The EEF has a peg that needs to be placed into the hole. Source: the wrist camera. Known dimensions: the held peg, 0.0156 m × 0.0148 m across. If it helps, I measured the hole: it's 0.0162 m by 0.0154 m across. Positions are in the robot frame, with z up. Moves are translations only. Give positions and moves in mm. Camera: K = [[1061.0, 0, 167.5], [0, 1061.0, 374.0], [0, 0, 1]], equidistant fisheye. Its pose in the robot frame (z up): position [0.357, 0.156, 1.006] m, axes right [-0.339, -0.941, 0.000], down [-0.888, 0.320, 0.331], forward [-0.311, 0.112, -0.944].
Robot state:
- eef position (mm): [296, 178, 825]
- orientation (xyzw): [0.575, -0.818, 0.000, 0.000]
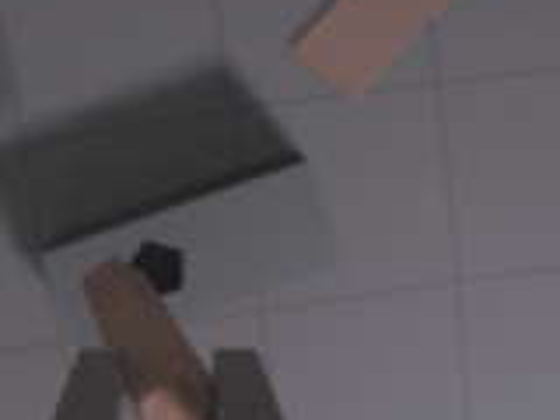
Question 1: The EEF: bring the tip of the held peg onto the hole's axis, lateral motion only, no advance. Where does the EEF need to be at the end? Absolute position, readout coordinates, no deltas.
[292, 169, 825]
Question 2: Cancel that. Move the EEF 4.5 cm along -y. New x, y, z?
[296, 133, 825]
